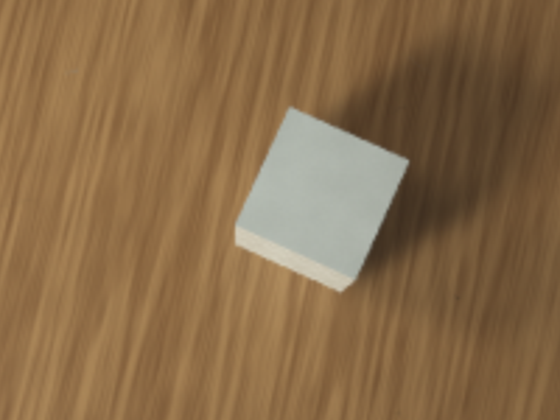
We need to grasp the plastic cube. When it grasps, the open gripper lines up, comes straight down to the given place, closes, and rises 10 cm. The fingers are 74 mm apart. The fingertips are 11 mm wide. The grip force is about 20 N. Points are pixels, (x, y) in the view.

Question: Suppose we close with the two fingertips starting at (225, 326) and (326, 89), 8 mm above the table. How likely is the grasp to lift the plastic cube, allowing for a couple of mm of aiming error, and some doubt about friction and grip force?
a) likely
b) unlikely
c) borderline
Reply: a
